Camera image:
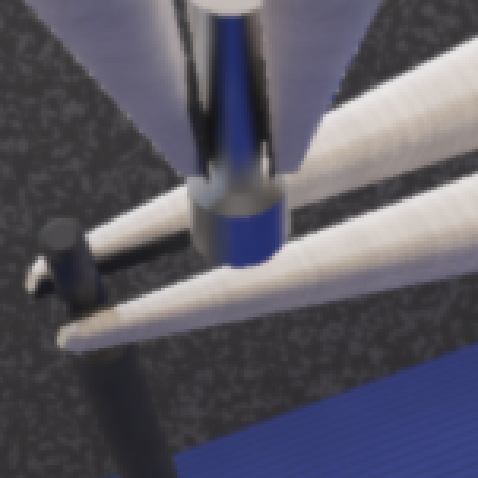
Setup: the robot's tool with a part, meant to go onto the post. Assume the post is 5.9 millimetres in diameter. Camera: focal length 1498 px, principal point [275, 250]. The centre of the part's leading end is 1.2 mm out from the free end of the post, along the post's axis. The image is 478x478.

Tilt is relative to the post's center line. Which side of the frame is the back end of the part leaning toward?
Right
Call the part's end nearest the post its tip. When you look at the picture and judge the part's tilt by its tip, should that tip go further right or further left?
The tip should go further right.
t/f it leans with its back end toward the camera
false
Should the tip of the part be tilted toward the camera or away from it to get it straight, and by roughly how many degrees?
Away from the camera, 10°
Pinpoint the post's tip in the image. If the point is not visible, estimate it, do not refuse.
[60, 236]
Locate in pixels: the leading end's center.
[239, 229]
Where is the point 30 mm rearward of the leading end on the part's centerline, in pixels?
[233, 57]
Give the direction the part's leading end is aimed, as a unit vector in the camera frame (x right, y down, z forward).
[0.00, 0.58, 0.82]
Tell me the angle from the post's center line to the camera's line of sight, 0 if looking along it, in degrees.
27°
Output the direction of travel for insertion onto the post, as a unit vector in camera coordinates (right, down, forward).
[0.03, 0.42, 0.91]
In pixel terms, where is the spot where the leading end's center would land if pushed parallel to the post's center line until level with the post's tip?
[240, 233]
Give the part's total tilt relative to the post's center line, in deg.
10°
